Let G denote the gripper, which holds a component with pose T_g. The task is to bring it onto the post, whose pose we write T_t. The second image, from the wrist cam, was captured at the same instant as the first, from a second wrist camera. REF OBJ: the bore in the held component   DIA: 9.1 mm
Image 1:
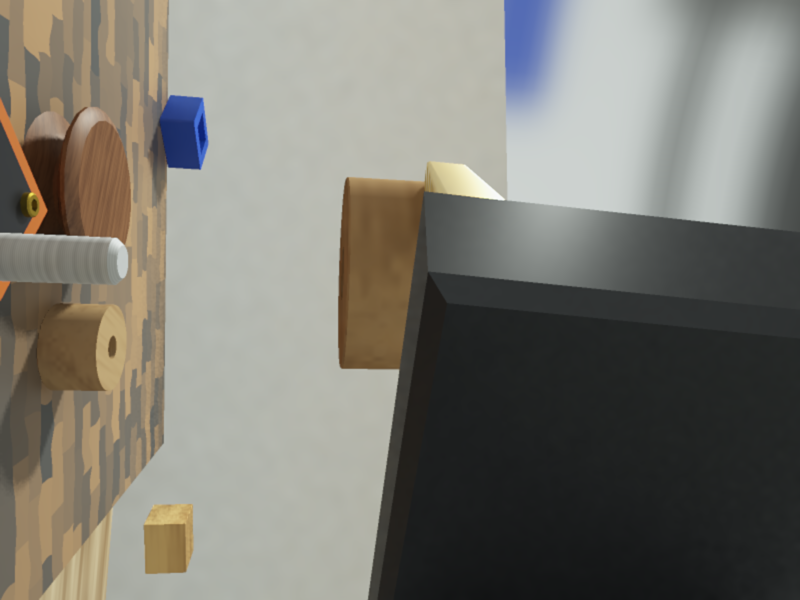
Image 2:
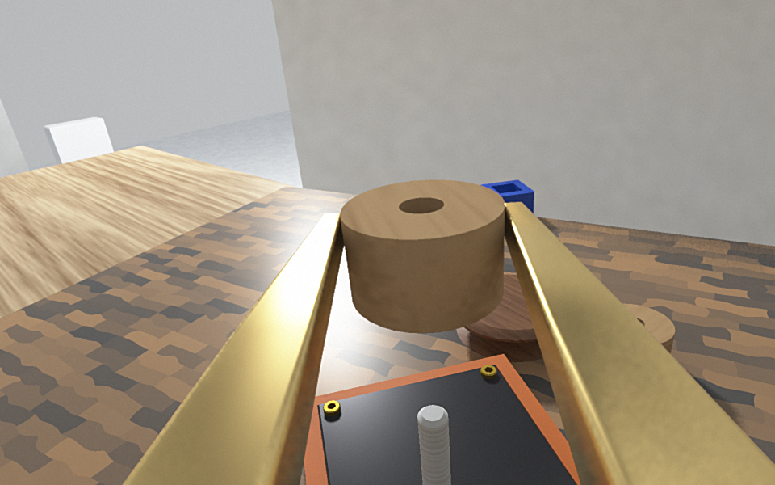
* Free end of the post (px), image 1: x=122, y=261
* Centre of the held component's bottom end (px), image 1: x=342, y=273
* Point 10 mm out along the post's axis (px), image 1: x=187, y=264
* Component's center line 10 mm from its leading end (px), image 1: x=400, y=275
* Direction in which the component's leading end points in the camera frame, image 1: [-0.99, -0.03, -0.15]
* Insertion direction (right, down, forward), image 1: [-0.99, -0.03, -0.15]
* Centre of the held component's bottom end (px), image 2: x=426, y=289
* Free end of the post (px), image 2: x=432, y=412
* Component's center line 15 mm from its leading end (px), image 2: x=422, y=225
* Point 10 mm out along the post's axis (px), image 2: x=430, y=381
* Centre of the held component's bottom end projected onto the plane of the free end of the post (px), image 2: x=433, y=414
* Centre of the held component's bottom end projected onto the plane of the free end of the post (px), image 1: x=122, y=265
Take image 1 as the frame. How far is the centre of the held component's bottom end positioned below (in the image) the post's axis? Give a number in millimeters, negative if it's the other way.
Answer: 1
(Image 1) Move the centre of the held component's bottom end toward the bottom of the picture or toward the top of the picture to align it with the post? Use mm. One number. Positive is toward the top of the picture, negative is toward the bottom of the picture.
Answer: 1
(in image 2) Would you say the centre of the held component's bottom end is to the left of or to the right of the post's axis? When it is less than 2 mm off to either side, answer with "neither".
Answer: neither
